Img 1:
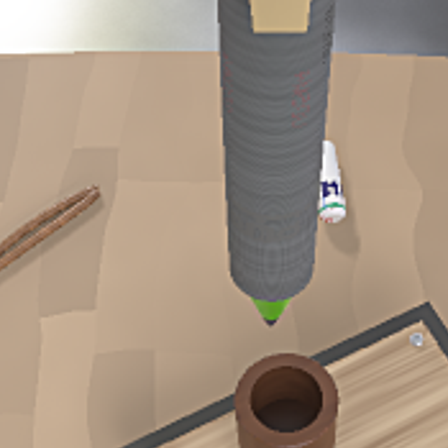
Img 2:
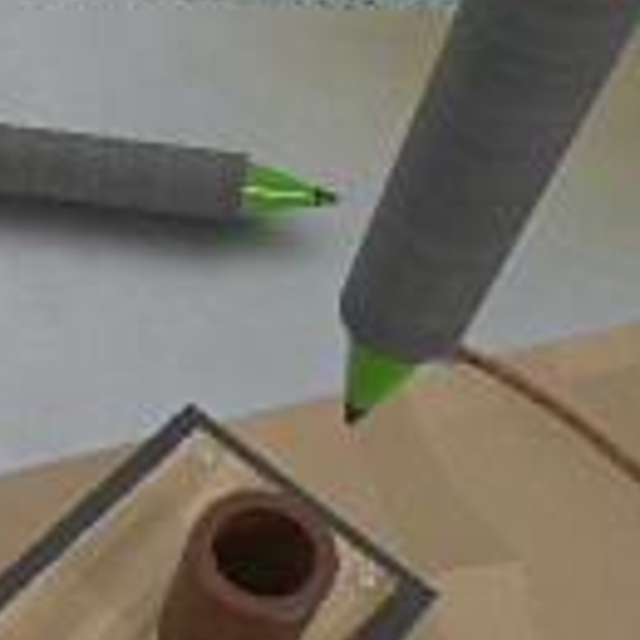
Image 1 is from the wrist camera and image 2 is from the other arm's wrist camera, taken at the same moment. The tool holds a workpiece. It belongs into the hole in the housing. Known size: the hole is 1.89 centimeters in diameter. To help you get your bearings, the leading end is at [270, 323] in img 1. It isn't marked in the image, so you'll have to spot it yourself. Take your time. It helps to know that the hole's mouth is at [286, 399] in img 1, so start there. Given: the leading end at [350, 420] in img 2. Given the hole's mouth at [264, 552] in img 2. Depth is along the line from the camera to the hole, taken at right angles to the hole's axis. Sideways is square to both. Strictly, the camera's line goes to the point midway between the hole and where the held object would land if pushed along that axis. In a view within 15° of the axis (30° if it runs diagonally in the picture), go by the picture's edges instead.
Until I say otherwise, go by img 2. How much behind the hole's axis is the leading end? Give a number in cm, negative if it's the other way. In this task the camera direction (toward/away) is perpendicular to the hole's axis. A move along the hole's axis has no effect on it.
0.25

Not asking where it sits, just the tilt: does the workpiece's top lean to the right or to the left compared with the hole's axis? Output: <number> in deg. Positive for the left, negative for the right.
2

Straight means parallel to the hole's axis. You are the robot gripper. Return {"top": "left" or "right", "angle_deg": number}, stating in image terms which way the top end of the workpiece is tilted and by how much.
{"top": "left", "angle_deg": 2}
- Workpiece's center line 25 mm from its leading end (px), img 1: [271, 266]
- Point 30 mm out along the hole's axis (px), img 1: [286, 345]
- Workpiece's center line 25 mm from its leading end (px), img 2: [400, 316]
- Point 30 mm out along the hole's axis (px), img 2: [310, 463]
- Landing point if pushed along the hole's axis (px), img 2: [282, 547]
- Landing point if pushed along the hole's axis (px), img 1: [273, 398]
